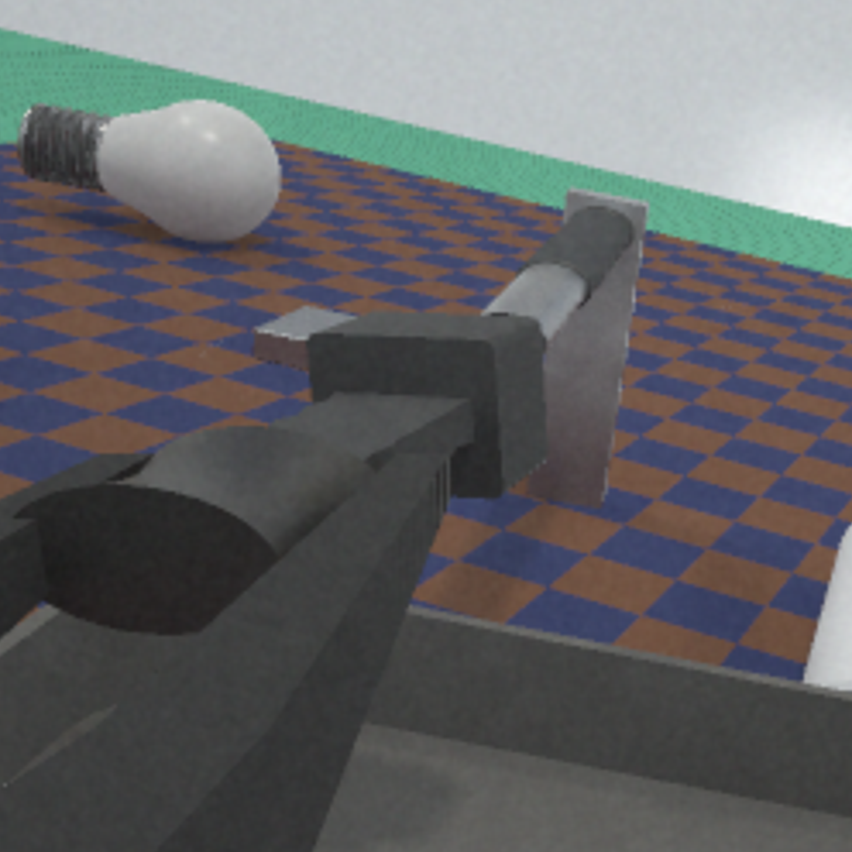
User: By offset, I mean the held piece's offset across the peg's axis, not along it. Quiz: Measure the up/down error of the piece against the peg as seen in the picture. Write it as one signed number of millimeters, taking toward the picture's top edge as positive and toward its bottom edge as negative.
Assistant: +1 mm
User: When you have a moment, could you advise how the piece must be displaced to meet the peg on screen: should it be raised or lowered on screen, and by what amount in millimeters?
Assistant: Lowered, 1 mm
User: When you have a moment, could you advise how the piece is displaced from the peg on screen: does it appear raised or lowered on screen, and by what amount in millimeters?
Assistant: Raised, 1 mm
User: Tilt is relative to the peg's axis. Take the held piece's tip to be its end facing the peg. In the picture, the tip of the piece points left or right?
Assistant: right
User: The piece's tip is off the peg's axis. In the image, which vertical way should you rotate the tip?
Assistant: Up
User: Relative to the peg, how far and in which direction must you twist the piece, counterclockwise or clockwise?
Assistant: Twist it 11° clockwise.
